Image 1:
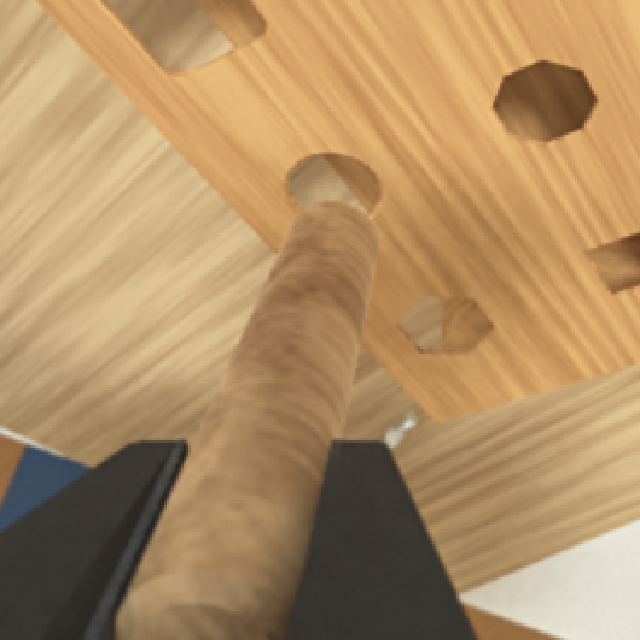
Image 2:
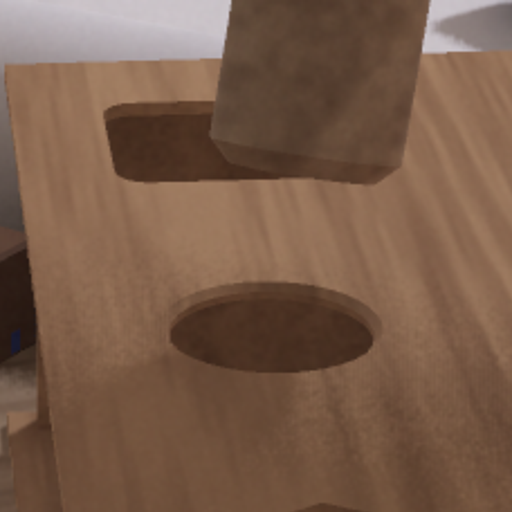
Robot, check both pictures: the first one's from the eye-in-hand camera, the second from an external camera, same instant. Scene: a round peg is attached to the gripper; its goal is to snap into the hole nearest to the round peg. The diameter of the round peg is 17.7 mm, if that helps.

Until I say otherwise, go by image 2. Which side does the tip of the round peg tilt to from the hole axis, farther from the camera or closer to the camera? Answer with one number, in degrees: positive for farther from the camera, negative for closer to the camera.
-18
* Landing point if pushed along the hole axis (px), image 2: (296, 325)
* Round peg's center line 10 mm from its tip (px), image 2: (320, 63)
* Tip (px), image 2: (301, 172)
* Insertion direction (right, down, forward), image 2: [0.02, 0.88, 0.47]
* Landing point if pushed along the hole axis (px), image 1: (343, 188)
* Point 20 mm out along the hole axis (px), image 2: (278, 124)
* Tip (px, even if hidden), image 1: (334, 239)
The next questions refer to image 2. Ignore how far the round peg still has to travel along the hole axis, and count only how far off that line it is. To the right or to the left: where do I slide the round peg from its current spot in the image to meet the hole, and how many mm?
To the left, 2 mm
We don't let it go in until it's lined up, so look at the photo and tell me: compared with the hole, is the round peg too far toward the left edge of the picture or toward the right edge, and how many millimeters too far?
Toward the right edge, 2 mm
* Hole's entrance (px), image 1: (334, 192)
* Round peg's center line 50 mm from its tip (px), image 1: (289, 382)
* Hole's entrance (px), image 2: (271, 325)
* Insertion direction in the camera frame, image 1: [0.01, -0.70, 0.72]
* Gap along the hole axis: 15 mm
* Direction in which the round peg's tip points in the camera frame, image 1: [0.00, -0.42, 0.91]
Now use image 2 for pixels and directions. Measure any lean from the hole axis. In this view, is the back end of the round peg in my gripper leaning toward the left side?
No
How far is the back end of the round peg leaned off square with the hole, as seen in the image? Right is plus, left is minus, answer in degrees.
7°
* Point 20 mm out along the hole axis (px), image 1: (321, 260)
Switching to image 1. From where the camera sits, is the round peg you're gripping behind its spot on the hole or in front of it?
In front
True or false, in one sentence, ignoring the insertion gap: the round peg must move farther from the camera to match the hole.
True, it must move farther from the camera.
